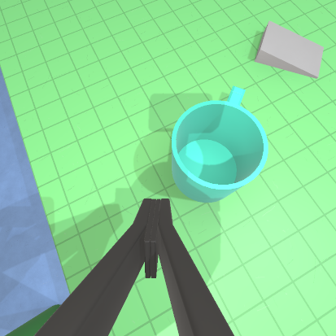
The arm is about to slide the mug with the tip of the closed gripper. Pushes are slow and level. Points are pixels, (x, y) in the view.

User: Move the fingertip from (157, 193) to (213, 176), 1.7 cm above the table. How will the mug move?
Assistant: It slides, and turns counterclockwise by about 25° (seen from above).
